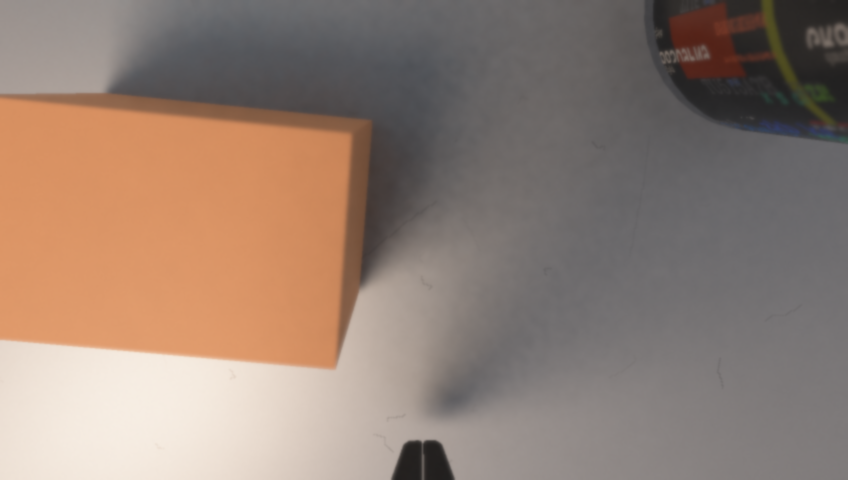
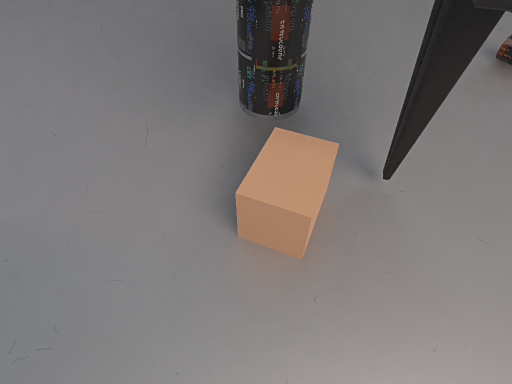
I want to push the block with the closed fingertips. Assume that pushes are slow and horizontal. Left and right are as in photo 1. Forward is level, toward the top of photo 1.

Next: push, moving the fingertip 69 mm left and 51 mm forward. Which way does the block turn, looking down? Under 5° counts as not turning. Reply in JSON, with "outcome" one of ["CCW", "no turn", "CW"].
{"outcome": "CW"}

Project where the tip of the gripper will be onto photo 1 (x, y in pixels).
[95, 235]

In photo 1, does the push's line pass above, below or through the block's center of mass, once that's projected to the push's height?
Below it
